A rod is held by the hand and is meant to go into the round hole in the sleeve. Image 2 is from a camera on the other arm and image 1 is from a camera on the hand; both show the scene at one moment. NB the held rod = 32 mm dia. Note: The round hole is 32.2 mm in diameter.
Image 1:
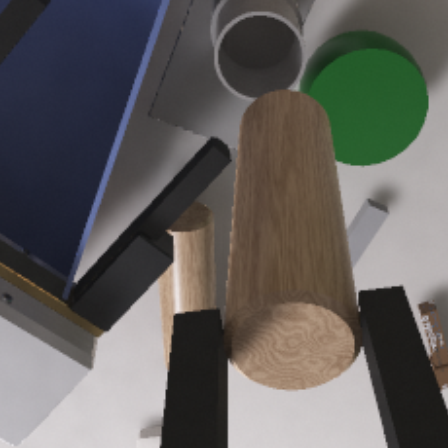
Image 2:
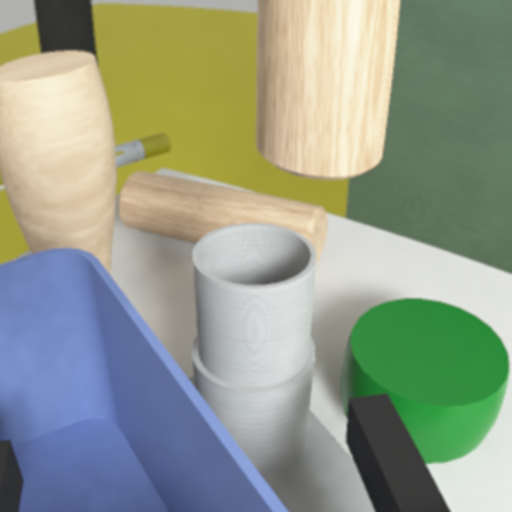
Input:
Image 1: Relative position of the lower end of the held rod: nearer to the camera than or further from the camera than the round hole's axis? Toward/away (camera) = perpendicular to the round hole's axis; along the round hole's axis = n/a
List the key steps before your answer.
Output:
Image 1: leading end at (285, 129), round hole at (260, 58)
Image 2: leading end at (318, 152), round hole at (254, 253)
Let g be the gap along the axis, d the offset away from image 1's camera, and s the offset to the right in image 1
s ≈ 5.0 mm
In image 1 it looks 25.1 mm out along the axis: 0.31 g + 0.95 d - 0.03 s = 25.1
In image 2 it looks 26.0 mm out along the axis: 0.85 g - 0.24 d + 0.47 s = 26.0
Solving: g = 32.3 mm, d = 16.0 mm
So: Further

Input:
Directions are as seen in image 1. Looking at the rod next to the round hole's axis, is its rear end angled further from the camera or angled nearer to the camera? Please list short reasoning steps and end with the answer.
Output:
If it were straight, the rod would be seen about 24° from end-on
It's seen about 27° from end-on
Its rear end leans 27 - 24 = 3° further from the camera, so its leading end points nearer to the camera
So: Further

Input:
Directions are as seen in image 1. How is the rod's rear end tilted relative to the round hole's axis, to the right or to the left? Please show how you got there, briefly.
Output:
Leading end at (285, 129)
50 mm back along its center line: (288, 209)
If it were straight, that would be at (297, 199)
The difference has a component of 10.4 px to the left
At about 3.42 px/mm, that's 10.4 / 3.42 = 3.0 mm
Its rear end leans asin(3.0 / 50) = 3° that way, so its leading end points to the right
So: Left

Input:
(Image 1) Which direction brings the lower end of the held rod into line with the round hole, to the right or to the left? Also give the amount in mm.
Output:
Left, 5.0 mm
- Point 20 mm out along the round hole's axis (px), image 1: (262, 76)
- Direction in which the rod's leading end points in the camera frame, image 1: [-0.03, -0.59, 0.81]
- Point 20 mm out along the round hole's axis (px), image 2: (254, 189)
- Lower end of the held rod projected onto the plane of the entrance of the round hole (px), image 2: (312, 259)
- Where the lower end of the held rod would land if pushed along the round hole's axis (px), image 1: (279, 96)

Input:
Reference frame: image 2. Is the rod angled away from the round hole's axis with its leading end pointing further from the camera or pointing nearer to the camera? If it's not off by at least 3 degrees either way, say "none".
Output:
Further

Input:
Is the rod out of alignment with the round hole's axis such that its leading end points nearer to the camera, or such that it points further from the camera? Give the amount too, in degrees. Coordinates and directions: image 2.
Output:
Further, 4 degrees

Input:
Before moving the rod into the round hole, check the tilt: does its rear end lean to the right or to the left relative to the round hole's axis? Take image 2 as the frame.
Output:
Right

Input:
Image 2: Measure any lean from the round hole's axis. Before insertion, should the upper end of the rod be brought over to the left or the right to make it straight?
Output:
left
